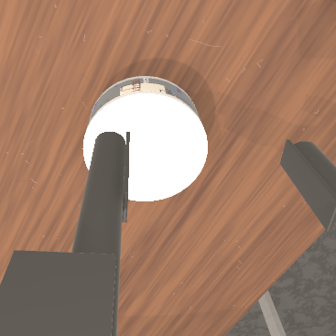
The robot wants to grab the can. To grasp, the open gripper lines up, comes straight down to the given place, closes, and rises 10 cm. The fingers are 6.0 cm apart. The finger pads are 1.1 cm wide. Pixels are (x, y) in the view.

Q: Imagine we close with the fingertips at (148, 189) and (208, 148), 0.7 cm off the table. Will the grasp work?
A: No
